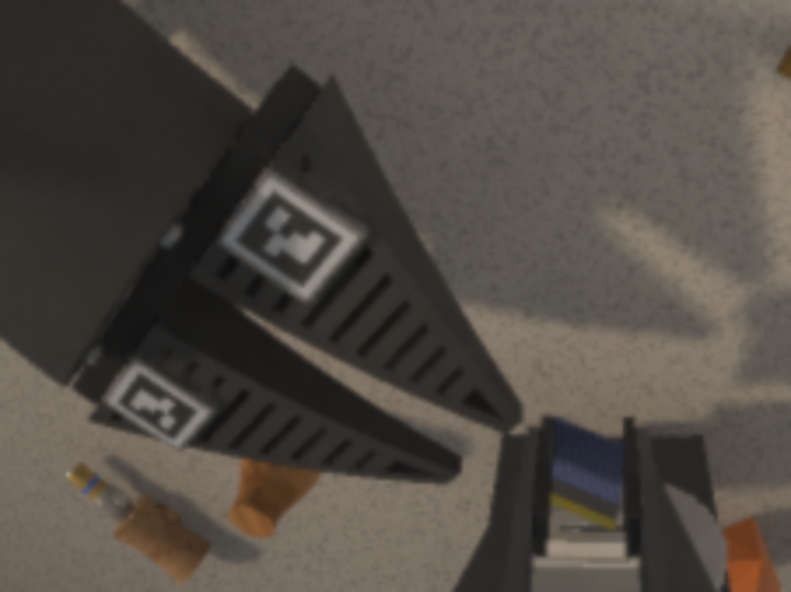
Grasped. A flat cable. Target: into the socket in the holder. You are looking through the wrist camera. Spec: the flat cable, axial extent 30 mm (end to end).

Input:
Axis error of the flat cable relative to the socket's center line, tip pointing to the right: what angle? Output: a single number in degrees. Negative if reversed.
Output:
-2
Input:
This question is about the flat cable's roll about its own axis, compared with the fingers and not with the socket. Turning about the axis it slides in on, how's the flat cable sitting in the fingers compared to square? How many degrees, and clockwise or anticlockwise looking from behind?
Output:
28 degrees clockwise
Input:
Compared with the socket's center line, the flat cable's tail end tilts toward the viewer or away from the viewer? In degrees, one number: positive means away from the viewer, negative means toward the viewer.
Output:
-9
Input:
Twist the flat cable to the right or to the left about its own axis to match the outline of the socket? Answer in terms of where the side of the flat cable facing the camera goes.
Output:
Right
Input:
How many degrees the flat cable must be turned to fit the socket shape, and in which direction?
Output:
28° counterclockwise
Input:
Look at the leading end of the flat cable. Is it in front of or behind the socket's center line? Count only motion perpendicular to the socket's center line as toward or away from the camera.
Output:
In front
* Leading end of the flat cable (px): [582, 514]
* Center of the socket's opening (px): [598, 527]
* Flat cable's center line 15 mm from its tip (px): [586, 475]
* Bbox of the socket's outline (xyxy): [560, 523, 635, 530]
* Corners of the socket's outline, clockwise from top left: [560, 523], [635, 523], [635, 530], [560, 530]
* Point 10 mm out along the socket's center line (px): [599, 497]
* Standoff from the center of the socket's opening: 6.4 mm
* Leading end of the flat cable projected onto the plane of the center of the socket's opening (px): [582, 533]
